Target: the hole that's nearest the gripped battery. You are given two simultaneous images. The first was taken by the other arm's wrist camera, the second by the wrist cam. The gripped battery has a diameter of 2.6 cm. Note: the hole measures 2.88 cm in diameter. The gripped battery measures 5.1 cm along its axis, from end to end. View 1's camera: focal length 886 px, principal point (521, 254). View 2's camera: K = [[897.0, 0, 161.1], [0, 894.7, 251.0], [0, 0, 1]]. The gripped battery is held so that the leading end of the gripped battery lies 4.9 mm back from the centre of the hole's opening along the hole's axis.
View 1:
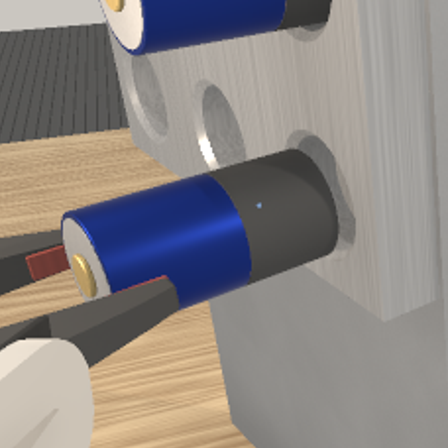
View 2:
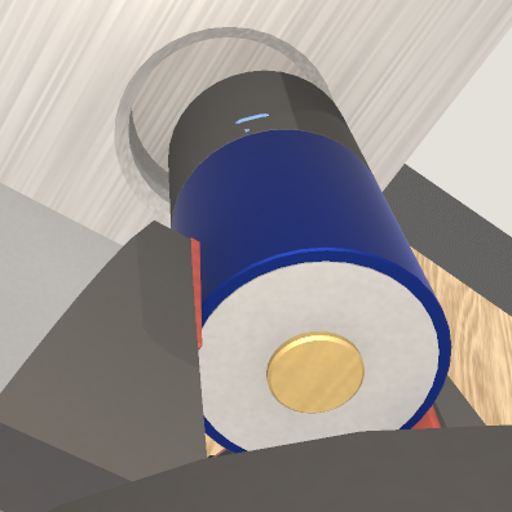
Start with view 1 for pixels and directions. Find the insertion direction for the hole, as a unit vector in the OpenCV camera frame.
[0.75, -0.31, 0.59]
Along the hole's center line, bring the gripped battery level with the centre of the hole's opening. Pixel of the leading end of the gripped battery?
(327, 196)
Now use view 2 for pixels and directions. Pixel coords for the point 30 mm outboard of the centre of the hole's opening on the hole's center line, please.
(237, 231)
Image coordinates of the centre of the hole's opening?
(225, 137)
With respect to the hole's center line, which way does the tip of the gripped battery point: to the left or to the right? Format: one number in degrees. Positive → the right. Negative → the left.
-1
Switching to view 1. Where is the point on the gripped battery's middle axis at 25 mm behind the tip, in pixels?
(206, 235)
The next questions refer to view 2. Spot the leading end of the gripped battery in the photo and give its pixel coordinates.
(258, 157)
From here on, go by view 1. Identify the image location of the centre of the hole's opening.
(317, 196)
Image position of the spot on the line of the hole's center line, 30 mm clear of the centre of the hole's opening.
(197, 233)
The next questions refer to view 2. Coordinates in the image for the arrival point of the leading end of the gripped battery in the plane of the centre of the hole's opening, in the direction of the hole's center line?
(256, 144)
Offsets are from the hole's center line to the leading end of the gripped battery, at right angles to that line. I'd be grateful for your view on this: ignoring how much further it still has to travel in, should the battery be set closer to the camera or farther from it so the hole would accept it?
closer
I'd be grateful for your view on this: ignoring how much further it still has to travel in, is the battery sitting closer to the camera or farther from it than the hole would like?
farther
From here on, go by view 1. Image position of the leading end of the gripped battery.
(308, 202)
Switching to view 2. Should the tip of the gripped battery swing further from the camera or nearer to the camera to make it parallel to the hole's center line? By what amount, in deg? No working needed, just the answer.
1 deg further
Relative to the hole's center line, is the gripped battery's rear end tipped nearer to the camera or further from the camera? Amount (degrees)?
1 deg further
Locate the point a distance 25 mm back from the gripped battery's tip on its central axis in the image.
(280, 241)
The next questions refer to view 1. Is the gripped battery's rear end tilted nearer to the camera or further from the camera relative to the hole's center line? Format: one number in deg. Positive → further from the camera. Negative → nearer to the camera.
-1
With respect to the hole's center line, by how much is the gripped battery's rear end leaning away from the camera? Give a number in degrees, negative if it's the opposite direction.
-1
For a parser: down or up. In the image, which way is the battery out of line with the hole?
down
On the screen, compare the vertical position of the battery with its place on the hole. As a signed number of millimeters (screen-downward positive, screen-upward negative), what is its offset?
+1 mm
